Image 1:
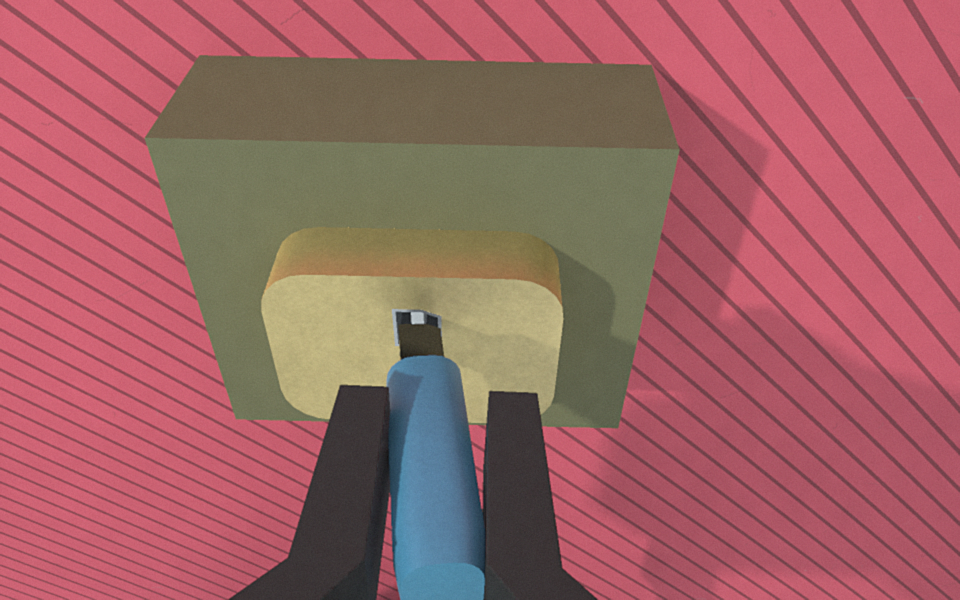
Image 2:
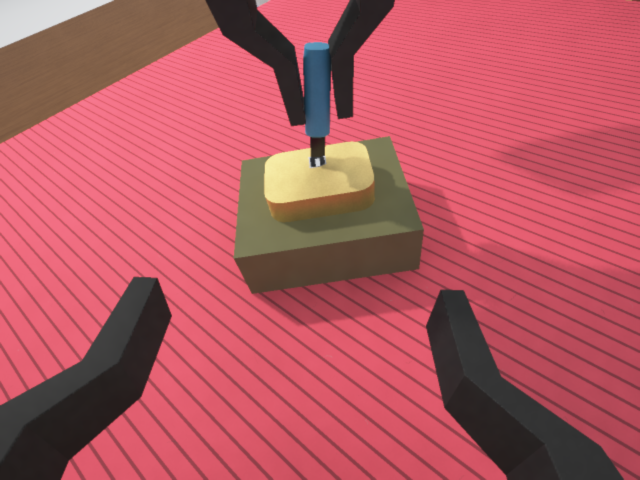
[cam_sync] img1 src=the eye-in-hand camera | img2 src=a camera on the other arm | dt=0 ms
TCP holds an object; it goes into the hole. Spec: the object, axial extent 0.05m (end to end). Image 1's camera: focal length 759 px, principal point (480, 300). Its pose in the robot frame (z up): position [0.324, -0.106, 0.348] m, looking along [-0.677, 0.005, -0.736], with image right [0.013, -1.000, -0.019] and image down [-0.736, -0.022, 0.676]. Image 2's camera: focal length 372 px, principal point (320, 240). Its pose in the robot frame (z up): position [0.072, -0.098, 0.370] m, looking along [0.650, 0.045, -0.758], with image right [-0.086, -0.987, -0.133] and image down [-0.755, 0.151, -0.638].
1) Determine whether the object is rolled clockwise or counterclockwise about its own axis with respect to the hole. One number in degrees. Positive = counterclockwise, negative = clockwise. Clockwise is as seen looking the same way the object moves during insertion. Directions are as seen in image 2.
-2
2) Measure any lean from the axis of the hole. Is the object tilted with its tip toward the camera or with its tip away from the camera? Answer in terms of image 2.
It's tilted 7° with its tip toward the camera.
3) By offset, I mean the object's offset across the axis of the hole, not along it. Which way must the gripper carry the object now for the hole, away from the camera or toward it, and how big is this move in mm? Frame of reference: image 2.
Toward the camera, 1.0 mm.
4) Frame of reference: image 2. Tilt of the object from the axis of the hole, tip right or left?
Left
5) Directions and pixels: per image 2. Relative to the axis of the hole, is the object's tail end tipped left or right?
Right
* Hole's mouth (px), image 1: (417, 328)
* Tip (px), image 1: (419, 340)
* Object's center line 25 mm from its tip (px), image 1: (429, 444)
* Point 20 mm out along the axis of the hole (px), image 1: (407, 415)
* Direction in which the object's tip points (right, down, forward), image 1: [-0.12, -0.57, 0.81]
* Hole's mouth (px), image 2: (317, 161)
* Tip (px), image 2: (317, 153)
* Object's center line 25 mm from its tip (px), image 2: (317, 104)
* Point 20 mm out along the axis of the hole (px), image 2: (311, 127)
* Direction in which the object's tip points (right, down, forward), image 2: [0.00, 0.74, 0.67]
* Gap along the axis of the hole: 4.1 mm
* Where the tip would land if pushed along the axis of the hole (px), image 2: (318, 159)
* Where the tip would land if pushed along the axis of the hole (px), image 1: (421, 324)
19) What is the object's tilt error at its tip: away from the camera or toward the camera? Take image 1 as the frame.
The tip is off by 8° away from the camera.
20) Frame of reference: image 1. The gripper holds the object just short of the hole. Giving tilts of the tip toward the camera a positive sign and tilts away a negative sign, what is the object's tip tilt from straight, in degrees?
-8°
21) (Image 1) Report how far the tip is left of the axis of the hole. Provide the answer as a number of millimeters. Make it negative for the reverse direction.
-0.6
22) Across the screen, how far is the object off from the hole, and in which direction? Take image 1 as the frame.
0.6 mm to the right
